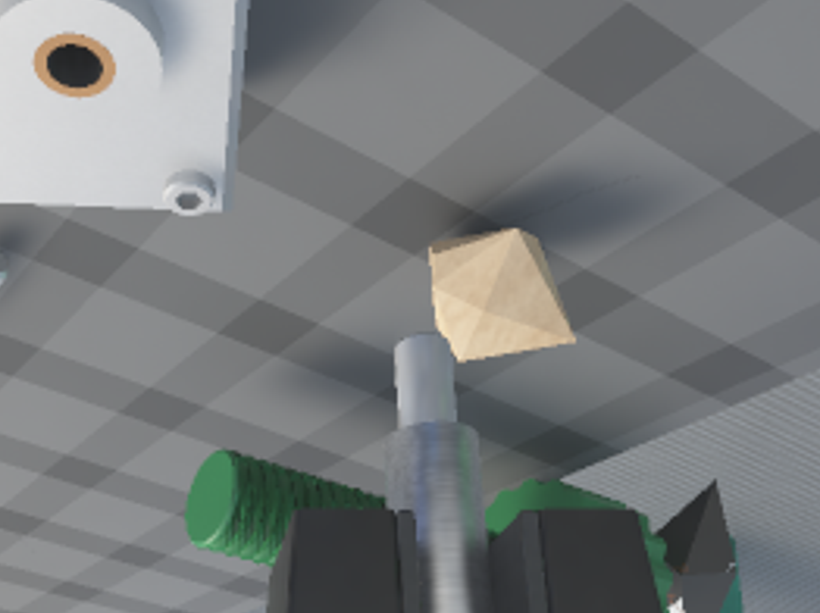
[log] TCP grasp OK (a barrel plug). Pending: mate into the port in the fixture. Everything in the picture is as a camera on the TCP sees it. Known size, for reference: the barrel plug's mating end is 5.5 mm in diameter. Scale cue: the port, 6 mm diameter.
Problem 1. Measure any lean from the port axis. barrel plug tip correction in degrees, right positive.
4
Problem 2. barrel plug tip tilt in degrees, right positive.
-4
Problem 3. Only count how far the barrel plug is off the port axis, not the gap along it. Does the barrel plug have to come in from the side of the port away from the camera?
Yes
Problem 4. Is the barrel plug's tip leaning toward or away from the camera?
It's leaning toward the camera.
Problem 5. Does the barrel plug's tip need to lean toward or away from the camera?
It needs to lean away from the camera.
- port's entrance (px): (74, 66)
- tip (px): (421, 340)
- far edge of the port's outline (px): (77, 88)
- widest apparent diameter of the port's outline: 57 px
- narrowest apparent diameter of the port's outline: 43 px
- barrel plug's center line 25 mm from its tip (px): (440, 577)
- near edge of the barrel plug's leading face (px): (424, 330)
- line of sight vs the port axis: 46°
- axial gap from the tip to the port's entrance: 26.7 mm
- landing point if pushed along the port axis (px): (417, 128)
